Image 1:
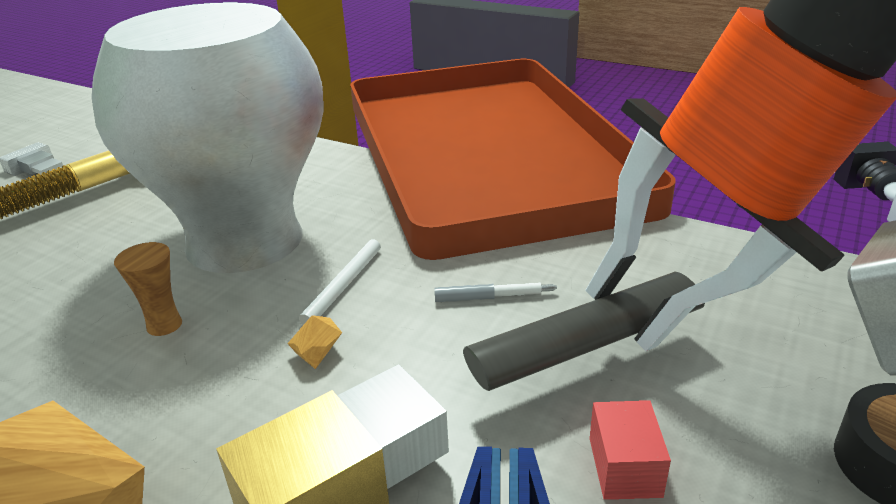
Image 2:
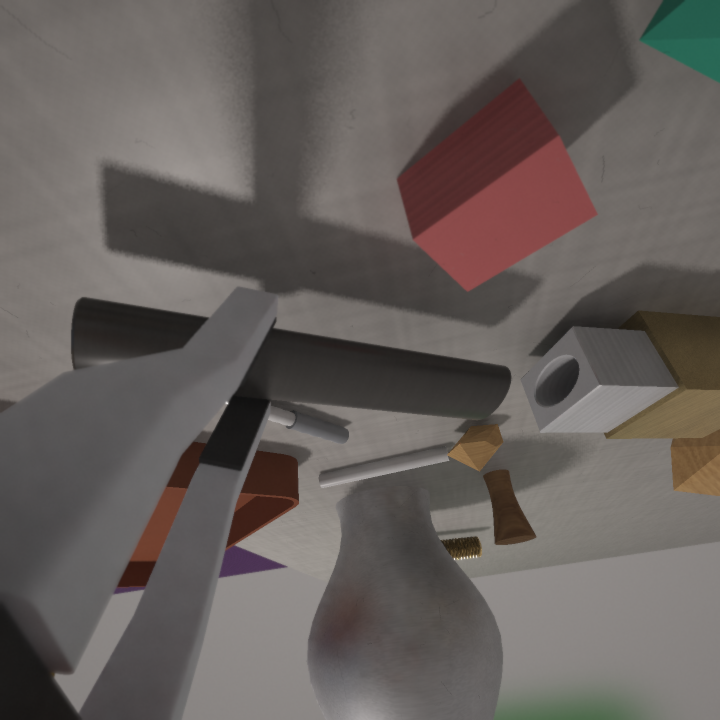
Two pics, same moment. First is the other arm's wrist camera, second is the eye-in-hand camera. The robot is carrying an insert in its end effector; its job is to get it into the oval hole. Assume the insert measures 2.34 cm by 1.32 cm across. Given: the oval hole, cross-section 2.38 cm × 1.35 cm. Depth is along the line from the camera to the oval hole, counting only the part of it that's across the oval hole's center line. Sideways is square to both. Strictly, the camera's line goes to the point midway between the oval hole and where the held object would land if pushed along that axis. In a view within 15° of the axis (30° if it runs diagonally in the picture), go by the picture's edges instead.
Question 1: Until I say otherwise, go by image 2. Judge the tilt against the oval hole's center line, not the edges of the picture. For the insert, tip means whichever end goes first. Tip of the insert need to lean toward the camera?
Yes
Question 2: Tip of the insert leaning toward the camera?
No
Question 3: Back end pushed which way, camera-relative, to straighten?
Away from the camera.
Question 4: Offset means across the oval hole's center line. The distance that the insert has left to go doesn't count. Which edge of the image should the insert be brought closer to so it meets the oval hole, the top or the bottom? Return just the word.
top
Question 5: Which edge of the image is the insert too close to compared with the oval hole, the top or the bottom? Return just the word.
bottom
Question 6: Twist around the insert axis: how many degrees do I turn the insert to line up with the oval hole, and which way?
7°, clockwise
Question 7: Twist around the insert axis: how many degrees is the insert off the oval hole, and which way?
7°, counterclockwise
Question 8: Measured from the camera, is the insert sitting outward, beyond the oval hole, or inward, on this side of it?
Inward
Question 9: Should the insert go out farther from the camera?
Yes
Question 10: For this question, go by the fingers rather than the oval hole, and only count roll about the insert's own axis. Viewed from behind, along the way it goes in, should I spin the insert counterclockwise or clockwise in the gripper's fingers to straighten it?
counterclockwise
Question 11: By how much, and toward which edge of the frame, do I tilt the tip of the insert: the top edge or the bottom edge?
5° toward the top edge
